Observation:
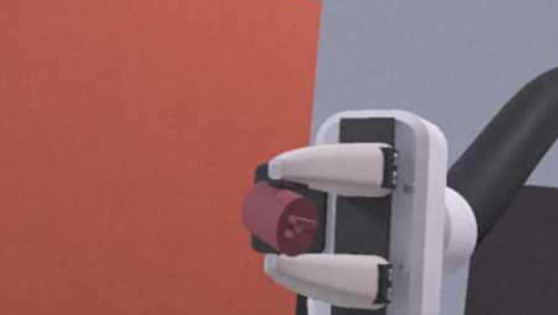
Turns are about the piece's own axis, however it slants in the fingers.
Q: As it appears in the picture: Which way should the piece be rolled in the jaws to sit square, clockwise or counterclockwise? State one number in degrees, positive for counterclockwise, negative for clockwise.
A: 11

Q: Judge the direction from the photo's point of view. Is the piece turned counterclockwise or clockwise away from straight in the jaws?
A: clockwise

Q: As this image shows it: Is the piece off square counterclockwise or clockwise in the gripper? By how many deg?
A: 11° clockwise

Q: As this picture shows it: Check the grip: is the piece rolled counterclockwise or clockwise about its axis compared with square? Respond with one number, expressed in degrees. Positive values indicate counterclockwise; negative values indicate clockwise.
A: -11
